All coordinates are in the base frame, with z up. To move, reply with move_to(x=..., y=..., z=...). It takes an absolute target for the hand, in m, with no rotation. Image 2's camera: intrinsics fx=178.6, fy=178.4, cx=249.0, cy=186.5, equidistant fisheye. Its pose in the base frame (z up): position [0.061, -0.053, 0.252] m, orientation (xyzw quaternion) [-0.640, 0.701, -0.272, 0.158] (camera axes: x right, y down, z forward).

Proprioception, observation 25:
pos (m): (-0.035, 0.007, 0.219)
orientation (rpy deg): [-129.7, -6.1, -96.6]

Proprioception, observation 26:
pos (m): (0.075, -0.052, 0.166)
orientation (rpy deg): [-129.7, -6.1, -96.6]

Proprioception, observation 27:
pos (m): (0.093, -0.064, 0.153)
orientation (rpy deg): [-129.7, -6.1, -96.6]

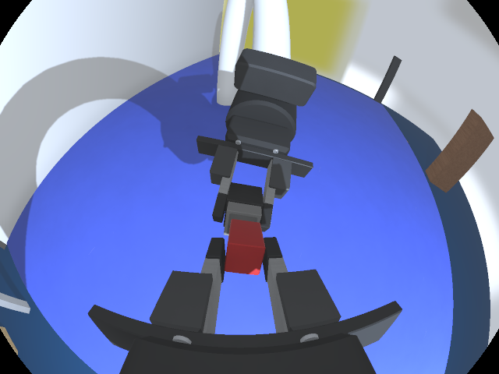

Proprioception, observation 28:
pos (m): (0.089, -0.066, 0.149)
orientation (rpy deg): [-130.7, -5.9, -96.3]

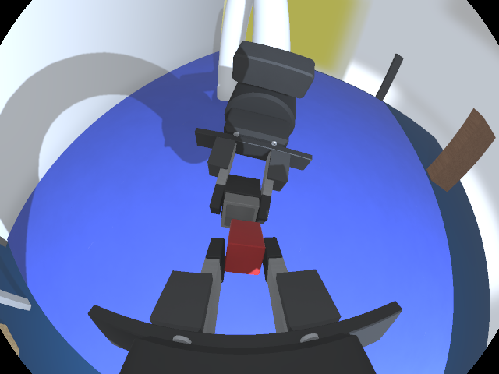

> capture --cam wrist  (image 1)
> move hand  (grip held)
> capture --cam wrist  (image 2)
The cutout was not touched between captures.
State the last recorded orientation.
[-130.7, -5.9, -96.3]
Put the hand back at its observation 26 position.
move_to(x=0.075, y=-0.052, z=0.166)
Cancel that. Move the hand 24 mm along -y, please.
move_to(x=0.089, y=-0.090, z=0.149)
